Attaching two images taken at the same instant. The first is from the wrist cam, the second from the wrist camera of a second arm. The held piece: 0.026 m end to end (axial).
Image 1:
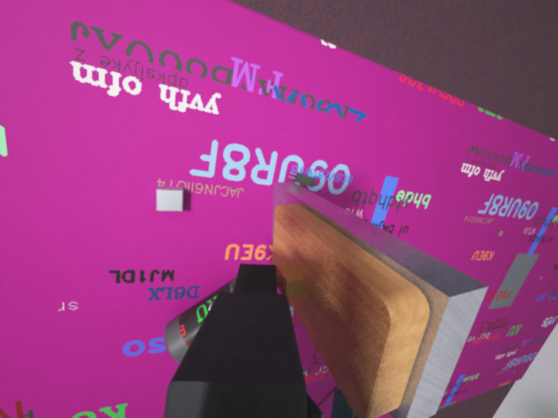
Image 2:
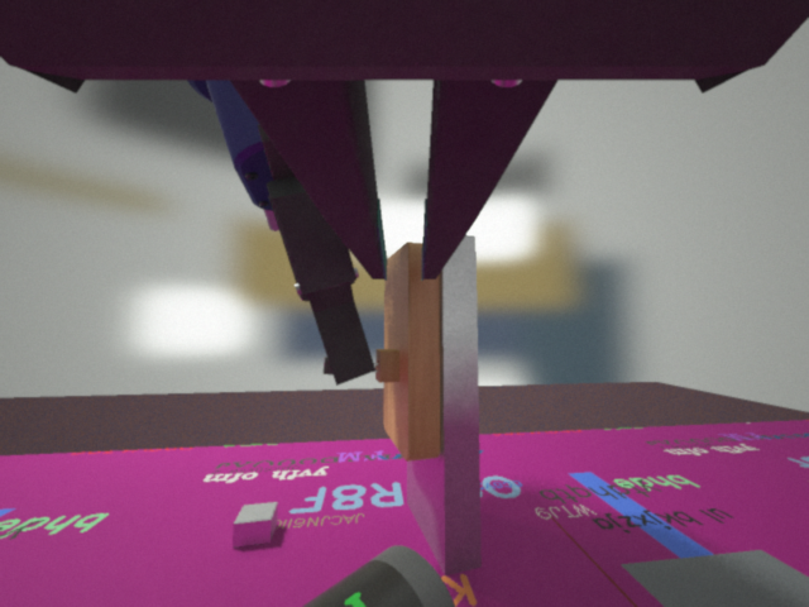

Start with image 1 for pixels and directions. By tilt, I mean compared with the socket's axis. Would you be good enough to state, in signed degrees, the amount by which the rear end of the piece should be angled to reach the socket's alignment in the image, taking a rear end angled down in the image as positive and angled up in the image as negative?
-3°

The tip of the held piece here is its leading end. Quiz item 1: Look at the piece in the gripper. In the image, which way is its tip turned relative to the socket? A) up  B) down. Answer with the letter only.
A

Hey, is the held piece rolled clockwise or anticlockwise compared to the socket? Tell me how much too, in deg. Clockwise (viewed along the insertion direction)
Unclear from this view: probably between 33° clockwise and 5° anticlockwise. I'd look again from closer, or from another side.

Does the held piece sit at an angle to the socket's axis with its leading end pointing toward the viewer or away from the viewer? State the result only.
away

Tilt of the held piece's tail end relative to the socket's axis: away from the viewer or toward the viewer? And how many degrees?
4° toward
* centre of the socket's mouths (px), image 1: (280, 282)
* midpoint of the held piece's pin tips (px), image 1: (279, 281)
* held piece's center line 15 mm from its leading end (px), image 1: (253, 287)
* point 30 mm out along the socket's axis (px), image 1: (224, 292)
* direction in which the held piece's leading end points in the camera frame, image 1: [0.91, -0.10, 0.40]
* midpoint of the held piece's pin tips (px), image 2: (377, 367)
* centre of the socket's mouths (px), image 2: (377, 365)
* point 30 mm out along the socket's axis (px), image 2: (315, 367)
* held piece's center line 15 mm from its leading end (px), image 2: (346, 366)
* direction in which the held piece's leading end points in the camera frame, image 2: [0.95, 0.11, 0.28]
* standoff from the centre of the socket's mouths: 0.3 mm
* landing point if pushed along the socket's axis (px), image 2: (377, 367)
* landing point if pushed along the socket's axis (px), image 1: (280, 280)
